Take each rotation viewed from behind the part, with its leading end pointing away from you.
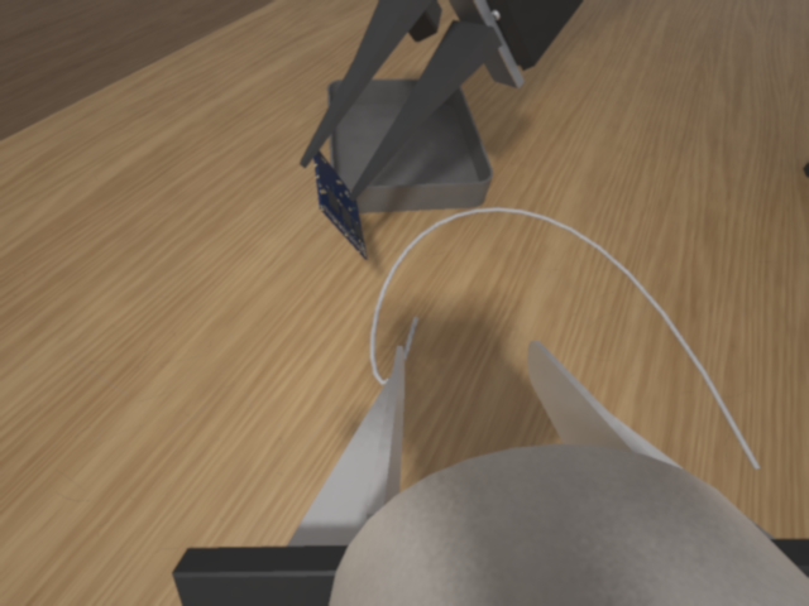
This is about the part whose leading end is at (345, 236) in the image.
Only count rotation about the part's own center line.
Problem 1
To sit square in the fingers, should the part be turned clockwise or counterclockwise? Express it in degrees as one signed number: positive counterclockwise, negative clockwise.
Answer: -15
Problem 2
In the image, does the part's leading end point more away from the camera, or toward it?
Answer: Toward
